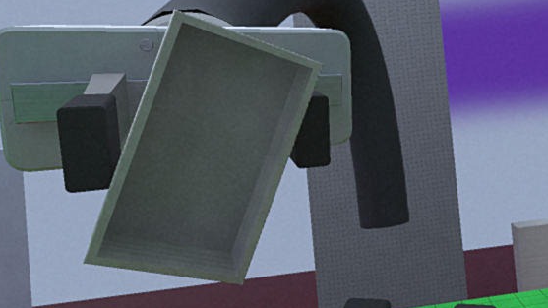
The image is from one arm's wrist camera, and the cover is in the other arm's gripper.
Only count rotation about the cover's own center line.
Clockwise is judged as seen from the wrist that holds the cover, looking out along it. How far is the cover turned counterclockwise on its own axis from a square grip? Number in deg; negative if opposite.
21
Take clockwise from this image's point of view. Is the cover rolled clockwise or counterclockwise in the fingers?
clockwise
